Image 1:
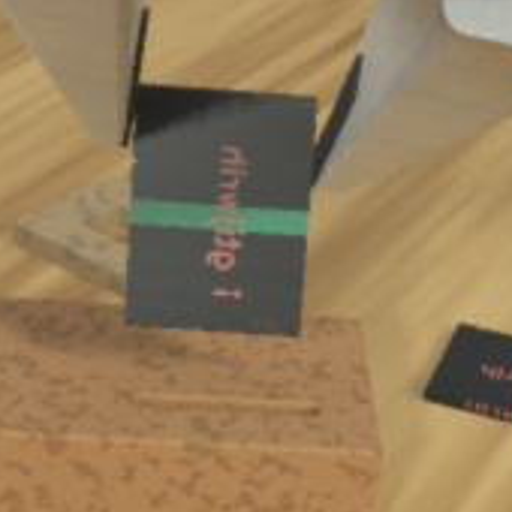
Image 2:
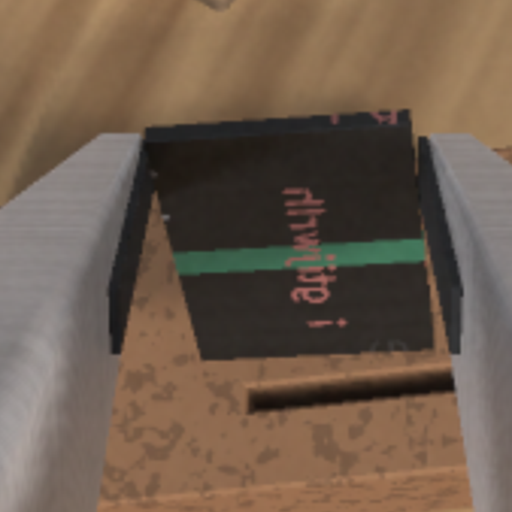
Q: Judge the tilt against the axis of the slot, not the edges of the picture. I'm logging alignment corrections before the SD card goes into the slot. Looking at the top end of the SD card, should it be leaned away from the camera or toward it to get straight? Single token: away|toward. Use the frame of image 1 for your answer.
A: toward

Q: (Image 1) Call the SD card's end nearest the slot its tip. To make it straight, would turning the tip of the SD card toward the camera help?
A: No

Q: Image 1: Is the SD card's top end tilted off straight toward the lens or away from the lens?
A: Away from the lens, 21 degrees.

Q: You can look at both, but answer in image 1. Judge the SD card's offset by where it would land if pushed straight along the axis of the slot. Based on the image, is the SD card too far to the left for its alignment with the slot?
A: Yes

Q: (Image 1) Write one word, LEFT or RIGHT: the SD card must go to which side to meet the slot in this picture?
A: RIGHT

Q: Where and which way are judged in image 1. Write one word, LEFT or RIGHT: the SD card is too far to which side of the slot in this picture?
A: LEFT

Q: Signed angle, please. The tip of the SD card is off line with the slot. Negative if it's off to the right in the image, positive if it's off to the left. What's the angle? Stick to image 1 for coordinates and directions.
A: -2°

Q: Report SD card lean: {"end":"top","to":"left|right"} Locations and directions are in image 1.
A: {"end":"top","to":"left"}

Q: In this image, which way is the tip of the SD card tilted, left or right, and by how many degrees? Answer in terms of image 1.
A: Right, 2 degrees

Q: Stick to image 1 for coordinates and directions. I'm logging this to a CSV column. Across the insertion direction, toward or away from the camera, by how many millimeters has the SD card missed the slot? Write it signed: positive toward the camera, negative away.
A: -1

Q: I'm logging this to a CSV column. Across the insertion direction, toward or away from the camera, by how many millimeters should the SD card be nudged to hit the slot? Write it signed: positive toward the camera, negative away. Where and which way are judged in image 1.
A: 1
